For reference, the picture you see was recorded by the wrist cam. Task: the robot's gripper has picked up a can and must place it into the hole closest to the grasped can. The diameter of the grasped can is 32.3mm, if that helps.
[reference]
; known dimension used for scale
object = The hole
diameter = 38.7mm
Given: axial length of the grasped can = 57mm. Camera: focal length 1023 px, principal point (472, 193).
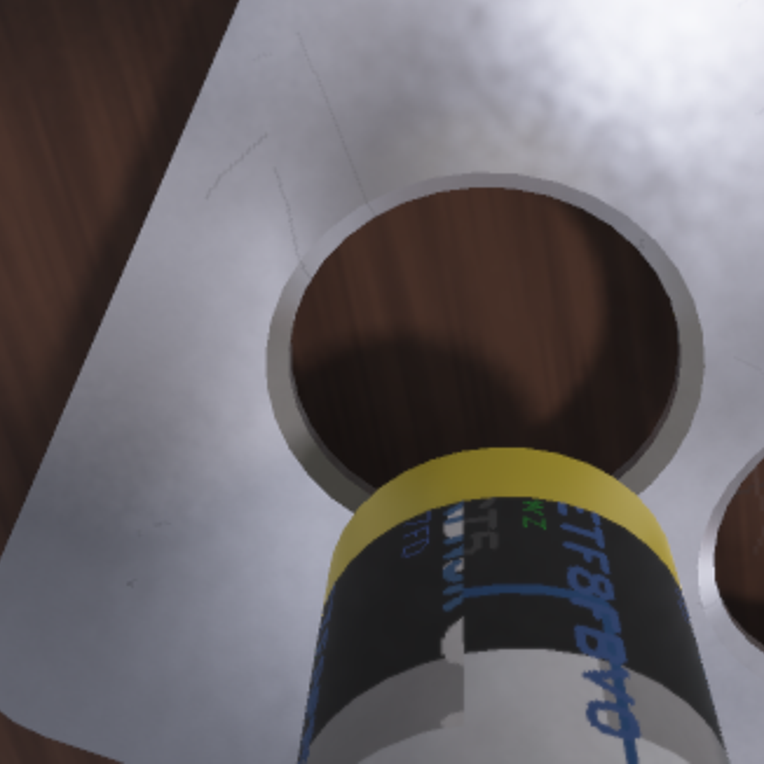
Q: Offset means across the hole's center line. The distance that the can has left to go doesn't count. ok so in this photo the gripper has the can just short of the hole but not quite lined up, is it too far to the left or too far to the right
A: too far to the right
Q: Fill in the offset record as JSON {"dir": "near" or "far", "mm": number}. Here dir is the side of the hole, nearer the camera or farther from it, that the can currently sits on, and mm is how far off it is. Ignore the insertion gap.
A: {"dir": "far", "mm": 16.0}
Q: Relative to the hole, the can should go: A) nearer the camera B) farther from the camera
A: A
